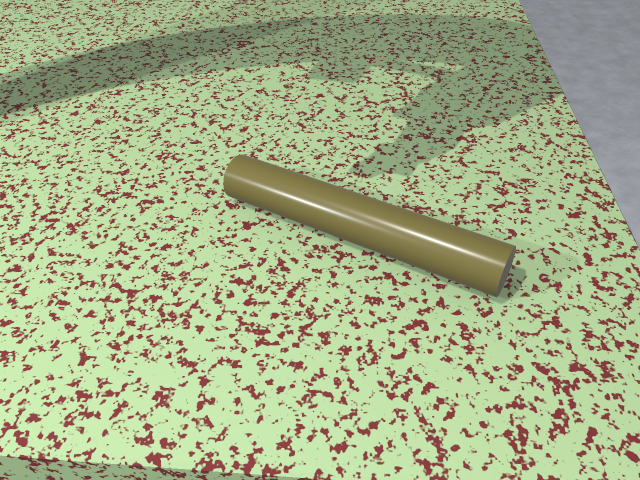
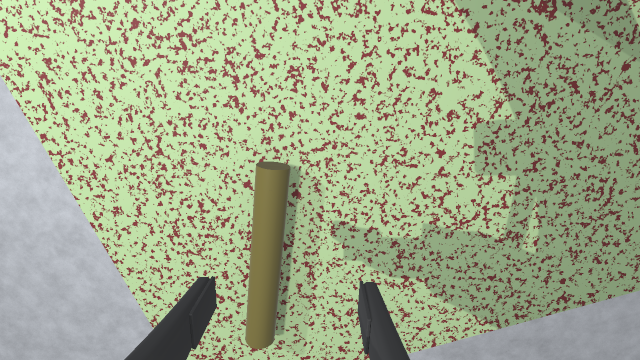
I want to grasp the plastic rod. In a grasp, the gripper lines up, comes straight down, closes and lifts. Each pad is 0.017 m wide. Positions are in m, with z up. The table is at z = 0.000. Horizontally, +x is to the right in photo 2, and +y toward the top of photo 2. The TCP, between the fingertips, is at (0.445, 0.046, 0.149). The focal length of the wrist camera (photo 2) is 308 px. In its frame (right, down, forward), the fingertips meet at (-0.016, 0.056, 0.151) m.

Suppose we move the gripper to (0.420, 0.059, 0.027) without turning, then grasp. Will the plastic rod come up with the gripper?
No
